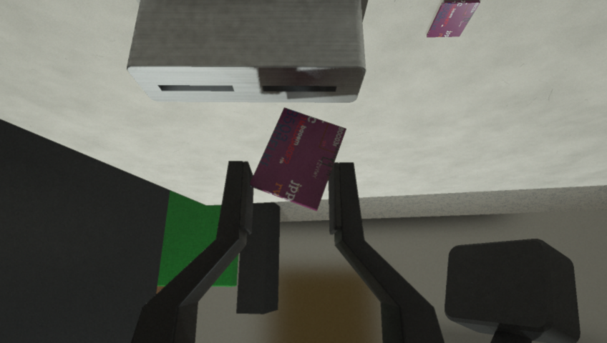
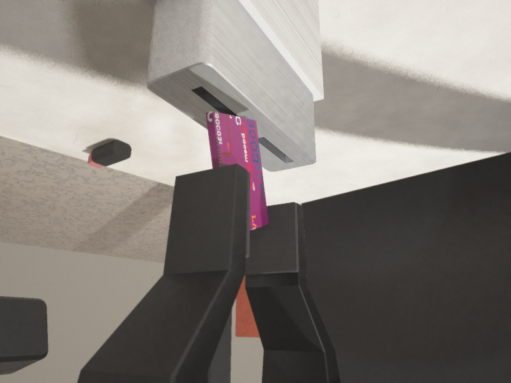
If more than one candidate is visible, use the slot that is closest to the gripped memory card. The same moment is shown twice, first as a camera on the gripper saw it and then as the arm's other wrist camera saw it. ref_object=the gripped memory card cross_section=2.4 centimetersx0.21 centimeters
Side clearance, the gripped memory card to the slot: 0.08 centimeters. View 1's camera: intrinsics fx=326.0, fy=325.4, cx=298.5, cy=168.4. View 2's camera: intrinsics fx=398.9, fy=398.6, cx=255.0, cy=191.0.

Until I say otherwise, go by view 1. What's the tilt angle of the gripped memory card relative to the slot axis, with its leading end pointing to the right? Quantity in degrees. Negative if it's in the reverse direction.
20
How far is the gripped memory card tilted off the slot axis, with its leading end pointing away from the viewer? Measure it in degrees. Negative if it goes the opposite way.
4
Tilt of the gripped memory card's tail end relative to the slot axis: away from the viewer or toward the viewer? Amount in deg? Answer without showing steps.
Toward, 4 degrees
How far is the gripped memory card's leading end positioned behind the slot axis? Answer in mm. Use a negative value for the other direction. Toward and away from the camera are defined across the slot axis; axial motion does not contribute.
8.0
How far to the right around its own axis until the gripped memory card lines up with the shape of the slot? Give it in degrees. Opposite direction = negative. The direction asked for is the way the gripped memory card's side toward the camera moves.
-1
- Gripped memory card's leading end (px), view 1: [315, 118]
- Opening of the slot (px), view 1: [299, 88]
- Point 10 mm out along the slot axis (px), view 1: [299, 114]
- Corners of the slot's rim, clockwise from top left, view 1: [262, 85], [336, 86], [335, 91], [263, 91]
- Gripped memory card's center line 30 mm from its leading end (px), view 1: [285, 192]
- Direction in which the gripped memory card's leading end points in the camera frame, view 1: [0.35, -0.87, 0.35]
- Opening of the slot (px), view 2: [222, 108]
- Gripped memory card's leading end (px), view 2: [233, 116]
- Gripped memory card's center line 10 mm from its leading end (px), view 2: [237, 152]
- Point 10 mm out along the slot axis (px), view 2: [221, 138]
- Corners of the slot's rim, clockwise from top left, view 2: [190, 90], [201, 86], [248, 124], [239, 127]
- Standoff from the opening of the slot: 7.6 mm
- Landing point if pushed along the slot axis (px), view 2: [233, 92]
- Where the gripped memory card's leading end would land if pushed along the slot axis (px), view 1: [314, 100]
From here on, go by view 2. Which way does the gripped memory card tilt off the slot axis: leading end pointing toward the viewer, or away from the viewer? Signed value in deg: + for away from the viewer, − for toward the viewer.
-18
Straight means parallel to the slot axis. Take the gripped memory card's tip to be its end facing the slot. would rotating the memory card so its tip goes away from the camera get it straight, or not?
yes
